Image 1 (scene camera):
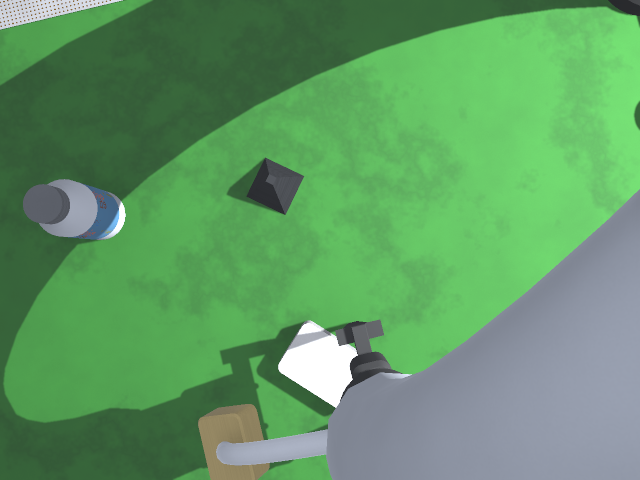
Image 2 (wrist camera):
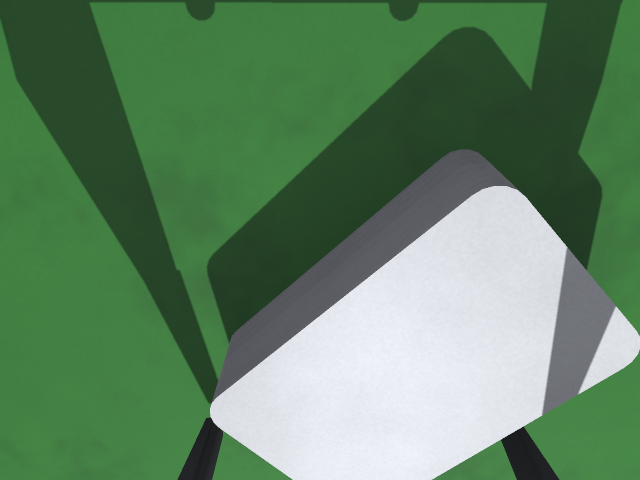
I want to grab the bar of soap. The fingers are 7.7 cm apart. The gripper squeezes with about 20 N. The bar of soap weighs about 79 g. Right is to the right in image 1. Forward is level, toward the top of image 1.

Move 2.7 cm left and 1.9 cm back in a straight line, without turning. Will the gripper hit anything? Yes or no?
Yes
